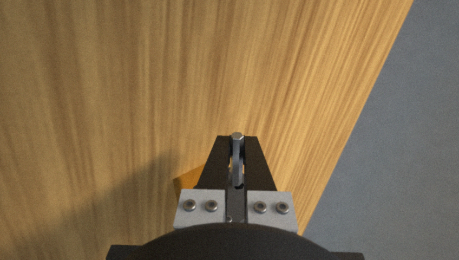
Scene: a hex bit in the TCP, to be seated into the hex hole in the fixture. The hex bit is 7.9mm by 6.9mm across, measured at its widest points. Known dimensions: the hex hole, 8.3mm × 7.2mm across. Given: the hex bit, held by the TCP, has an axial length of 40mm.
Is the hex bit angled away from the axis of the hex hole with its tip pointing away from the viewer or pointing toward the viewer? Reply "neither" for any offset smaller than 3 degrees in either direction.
neither
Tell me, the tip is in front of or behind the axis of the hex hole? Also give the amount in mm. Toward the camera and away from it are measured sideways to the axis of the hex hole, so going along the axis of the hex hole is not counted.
0.3 mm in front
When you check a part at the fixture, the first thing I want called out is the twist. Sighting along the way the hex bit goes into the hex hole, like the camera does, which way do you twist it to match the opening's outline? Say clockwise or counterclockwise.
counterclockwise
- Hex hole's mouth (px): (238, 185)
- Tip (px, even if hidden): (236, 182)
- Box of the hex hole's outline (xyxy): [232, 180, 244, 189]
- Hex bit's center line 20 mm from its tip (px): (236, 160)
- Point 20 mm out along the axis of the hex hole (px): (239, 163)
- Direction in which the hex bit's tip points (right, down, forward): [0.00, 0.80, 0.61]
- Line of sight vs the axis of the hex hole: 40 degrees
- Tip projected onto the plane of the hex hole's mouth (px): (236, 185)
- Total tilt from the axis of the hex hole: 0 degrees
